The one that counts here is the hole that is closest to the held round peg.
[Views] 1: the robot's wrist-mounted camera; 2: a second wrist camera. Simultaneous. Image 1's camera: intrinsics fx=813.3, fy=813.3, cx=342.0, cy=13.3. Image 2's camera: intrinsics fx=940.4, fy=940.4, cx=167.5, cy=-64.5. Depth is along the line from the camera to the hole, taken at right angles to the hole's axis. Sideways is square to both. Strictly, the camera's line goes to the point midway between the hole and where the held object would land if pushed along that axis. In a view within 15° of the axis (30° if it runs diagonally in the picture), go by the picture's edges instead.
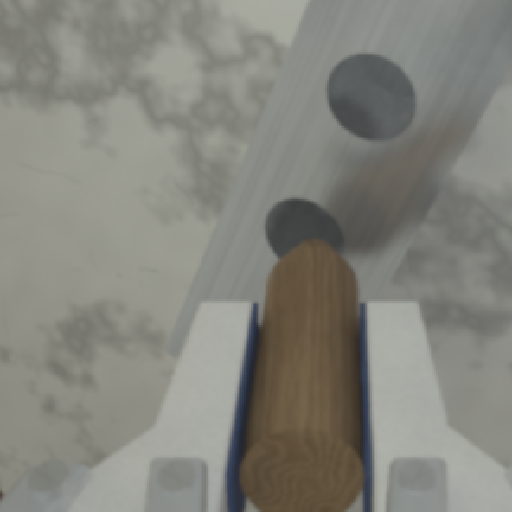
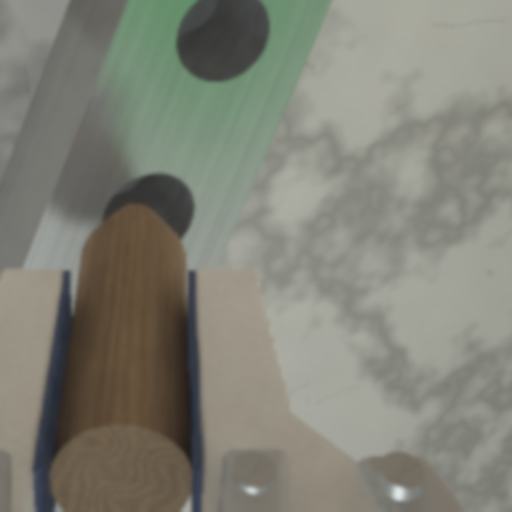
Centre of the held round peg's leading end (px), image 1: (314, 255)
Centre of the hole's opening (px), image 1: (304, 236)
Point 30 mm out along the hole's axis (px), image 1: (231, 337)
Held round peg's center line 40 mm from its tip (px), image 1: (305, 419)
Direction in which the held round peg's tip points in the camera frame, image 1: [0.00, -0.31, 0.95]
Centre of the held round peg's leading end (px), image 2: (135, 222)
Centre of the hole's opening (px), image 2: (148, 217)
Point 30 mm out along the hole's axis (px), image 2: (218, 335)
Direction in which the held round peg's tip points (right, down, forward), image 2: [0.00, -0.31, 0.95]
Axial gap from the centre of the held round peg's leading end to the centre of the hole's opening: 2.7 mm
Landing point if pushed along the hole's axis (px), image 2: (130, 213)
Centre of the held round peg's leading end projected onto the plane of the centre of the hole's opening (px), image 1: (319, 247)
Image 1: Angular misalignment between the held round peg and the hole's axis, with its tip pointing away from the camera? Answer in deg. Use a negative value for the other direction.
10.7
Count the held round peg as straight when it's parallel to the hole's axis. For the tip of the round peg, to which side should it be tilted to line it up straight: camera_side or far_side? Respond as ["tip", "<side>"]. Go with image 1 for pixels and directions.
["tip", "camera_side"]
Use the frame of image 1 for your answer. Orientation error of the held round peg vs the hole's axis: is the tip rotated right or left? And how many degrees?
Left, 17.4 degrees
